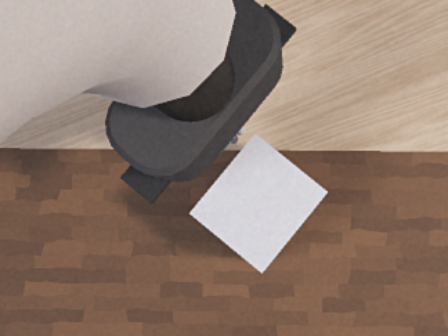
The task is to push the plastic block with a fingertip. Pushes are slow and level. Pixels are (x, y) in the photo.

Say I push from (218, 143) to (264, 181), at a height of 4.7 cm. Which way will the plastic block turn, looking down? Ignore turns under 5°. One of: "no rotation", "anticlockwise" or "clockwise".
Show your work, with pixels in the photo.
In the photo, it goes mostly right.
The center of mass is at (262, 204).
The push's line passes above the center of mass.
Pushing right, above the center of mass, turns it clockwise.
Answer: clockwise
